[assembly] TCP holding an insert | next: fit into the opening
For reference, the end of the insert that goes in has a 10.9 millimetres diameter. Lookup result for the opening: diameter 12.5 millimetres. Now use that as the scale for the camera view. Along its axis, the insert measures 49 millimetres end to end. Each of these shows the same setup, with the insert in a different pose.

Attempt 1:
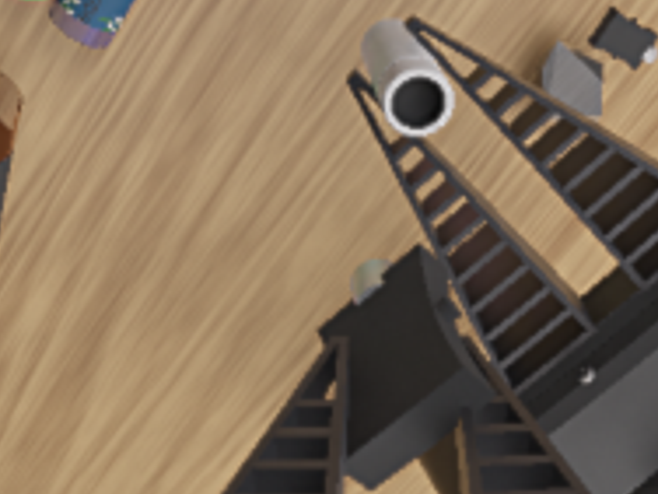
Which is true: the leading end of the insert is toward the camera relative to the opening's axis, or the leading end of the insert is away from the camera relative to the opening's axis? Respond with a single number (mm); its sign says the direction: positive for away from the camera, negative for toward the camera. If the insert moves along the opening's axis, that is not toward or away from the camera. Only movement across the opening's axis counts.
22.0

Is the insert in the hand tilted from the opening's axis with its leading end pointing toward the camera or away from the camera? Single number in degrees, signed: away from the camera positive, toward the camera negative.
0
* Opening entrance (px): (418, 102)
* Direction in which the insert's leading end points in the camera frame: [-0.11, -0.42, 0.90]

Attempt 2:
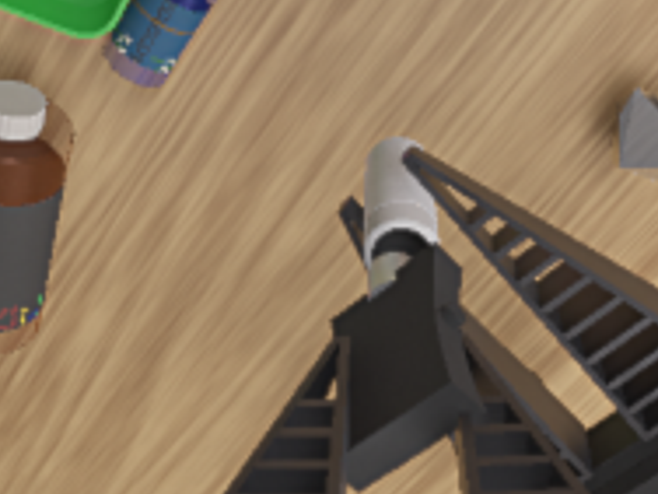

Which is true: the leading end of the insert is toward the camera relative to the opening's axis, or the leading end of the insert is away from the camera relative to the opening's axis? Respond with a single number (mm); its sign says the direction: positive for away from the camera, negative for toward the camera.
2.5

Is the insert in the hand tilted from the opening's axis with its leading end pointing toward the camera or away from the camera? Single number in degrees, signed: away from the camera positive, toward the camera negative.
-2
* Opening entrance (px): (401, 254)
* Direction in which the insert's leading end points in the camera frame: [0.00, -0.48, 0.88]

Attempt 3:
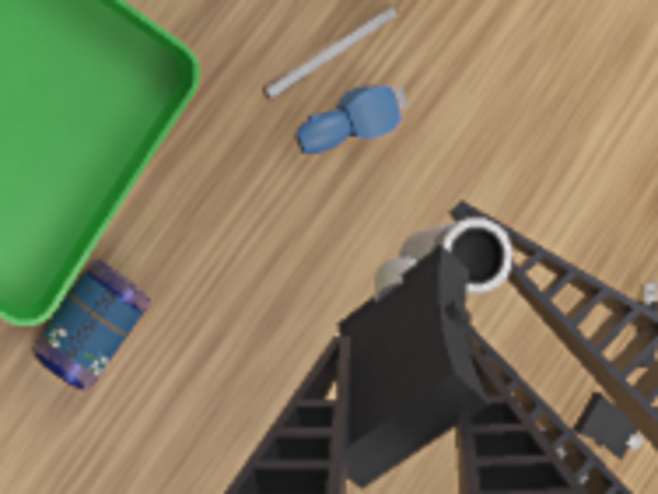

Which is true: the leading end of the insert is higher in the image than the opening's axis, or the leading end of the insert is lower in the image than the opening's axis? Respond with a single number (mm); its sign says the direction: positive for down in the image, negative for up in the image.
4.9

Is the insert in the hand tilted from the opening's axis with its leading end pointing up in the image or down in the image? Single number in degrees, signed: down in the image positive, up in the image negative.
-31
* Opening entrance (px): (477, 255)
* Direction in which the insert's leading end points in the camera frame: [0.03, -0.43, 0.90]

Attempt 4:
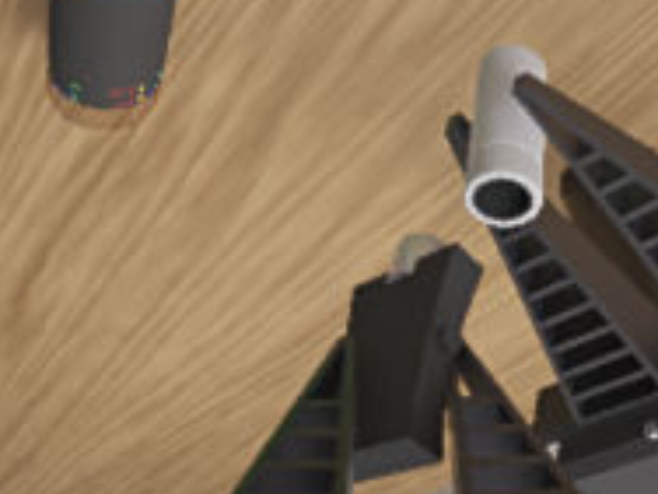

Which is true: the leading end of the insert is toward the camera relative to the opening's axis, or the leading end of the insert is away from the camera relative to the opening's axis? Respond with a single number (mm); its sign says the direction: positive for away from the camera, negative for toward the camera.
5.5

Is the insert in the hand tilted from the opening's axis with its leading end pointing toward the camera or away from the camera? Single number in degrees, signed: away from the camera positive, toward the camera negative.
-1
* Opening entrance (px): (502, 200)
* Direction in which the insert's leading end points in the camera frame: [0.24, -0.70, 0.67]
